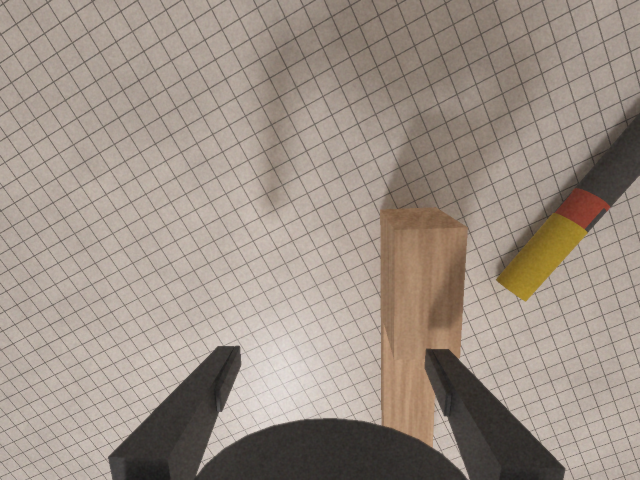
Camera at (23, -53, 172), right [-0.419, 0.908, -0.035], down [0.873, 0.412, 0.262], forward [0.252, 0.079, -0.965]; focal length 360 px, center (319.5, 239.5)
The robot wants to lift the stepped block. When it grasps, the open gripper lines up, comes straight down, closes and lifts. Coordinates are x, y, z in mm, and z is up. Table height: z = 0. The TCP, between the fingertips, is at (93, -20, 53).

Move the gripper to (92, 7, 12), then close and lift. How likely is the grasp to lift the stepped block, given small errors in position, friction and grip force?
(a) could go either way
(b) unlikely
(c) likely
a

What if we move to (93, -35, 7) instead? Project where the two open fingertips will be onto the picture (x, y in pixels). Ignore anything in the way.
(235, 290) and (374, 292)

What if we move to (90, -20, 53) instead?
(243, 349) and (428, 352)

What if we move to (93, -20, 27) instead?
(255, 321) and (410, 323)

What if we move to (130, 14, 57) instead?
(282, 465) and (455, 469)
